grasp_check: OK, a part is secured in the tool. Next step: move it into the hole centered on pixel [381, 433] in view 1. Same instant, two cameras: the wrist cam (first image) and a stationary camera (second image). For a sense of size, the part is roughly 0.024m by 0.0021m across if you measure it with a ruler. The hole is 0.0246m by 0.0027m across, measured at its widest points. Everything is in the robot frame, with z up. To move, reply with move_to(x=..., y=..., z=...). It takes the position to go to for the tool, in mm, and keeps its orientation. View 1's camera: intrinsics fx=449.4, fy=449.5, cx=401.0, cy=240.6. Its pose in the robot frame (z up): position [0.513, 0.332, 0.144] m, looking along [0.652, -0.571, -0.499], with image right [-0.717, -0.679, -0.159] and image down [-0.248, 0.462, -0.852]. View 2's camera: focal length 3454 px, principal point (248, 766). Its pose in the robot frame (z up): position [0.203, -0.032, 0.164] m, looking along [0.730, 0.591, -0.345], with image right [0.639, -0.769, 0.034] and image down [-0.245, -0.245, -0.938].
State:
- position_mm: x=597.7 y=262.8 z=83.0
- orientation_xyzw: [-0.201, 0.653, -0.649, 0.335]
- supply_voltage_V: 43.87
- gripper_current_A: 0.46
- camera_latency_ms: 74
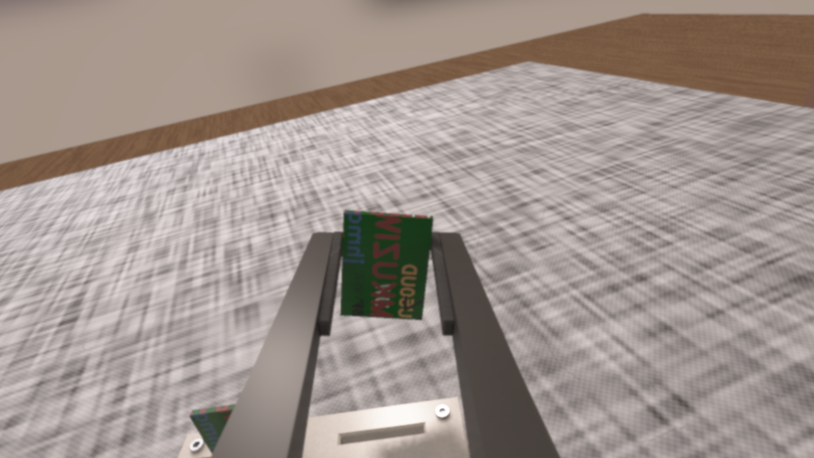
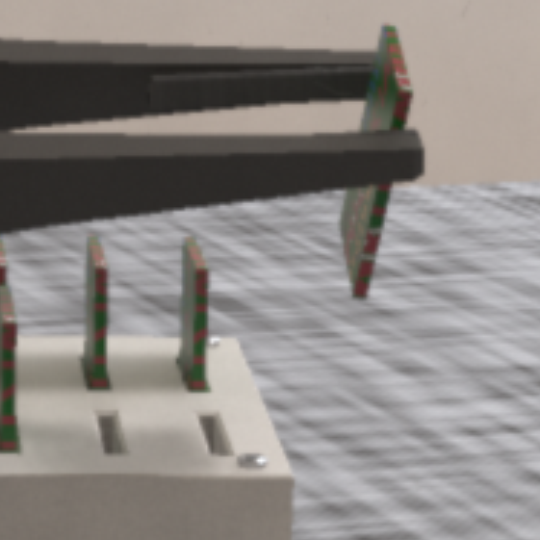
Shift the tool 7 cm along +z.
move_to(x=597.7, y=262.8, z=153.0)

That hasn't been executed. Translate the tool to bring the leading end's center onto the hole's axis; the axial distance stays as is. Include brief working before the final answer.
Now at x=597.7 y=262.8 z=83.0
Move by x=-10.2 y=16.8 z=0.0
x: 597.7 - 10.2 = 587.5
y: 262.8 + 16.8 = 279.6
z: 83.0 + 0.0 = 83.0
Final answer: move_to(x=587.5, y=279.6, z=83.0)

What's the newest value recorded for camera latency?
74 ms
